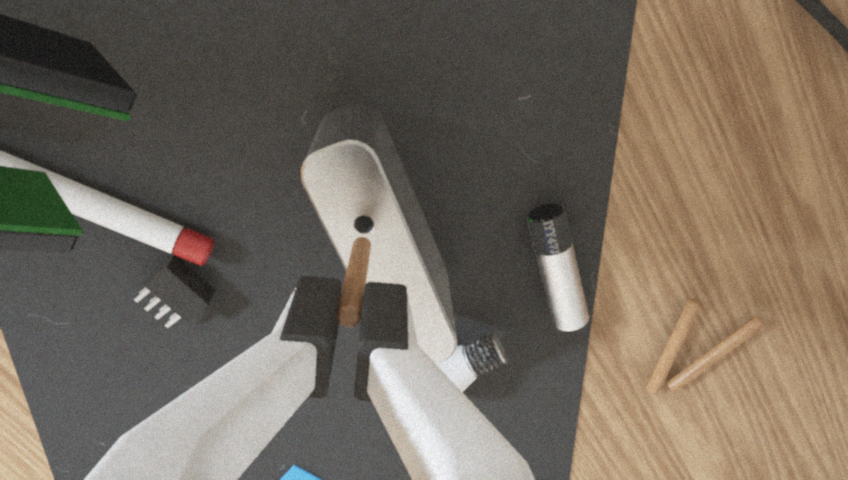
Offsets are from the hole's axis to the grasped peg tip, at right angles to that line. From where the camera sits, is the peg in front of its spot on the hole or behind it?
behind
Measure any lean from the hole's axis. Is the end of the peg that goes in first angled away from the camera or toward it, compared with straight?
away
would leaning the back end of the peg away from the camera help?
yes
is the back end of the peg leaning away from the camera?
no
